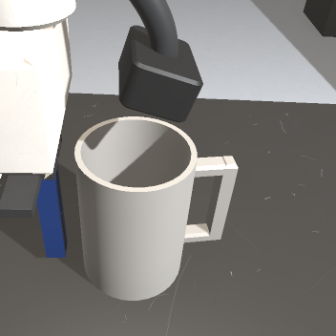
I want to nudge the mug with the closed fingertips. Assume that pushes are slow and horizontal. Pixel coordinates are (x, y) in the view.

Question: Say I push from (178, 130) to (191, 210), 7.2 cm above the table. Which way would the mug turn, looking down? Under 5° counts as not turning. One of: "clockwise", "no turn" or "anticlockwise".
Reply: clockwise
